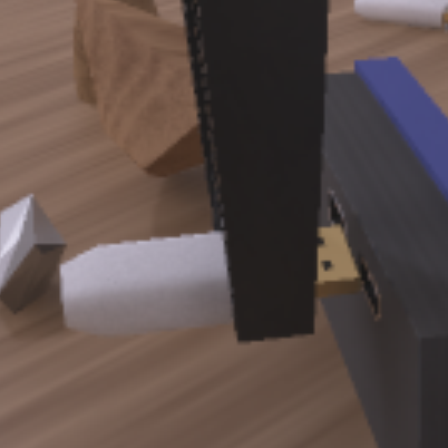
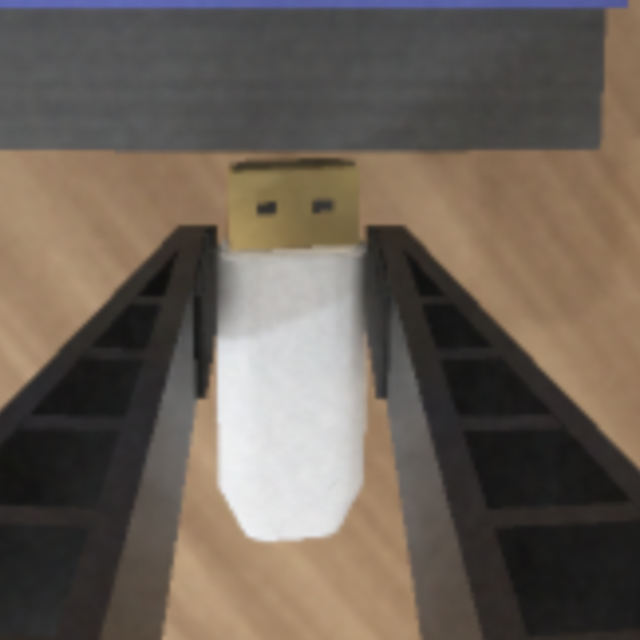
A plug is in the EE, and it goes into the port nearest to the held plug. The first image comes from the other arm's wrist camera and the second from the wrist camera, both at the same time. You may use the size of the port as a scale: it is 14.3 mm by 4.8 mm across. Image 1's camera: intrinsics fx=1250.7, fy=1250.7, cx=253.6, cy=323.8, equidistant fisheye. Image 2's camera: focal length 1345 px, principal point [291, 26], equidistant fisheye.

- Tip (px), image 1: [350, 262]
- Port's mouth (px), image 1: [369, 287]
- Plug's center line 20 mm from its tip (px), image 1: [221, 277]
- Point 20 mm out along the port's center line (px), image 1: [240, 302]
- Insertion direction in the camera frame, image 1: [0.99, -0.12, 0.09]
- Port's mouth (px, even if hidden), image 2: [314, 135]
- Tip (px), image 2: [291, 163]
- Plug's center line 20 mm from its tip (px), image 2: [291, 337]
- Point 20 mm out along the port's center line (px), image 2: [314, 307]
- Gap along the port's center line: 2.3 mm
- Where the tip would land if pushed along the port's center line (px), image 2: [291, 142]
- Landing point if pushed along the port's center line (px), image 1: [365, 260]

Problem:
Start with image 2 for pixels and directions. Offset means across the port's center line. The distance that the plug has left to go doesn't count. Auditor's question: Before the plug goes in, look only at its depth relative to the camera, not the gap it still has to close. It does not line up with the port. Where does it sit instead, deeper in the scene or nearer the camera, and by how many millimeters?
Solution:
Nearer the camera, 3.4 mm

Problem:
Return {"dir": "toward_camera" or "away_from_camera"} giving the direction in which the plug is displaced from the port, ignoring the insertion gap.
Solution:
{"dir": "toward_camera"}

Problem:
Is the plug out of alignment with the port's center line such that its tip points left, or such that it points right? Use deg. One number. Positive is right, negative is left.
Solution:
0

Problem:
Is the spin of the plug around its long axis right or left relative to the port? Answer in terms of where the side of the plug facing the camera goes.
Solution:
Right
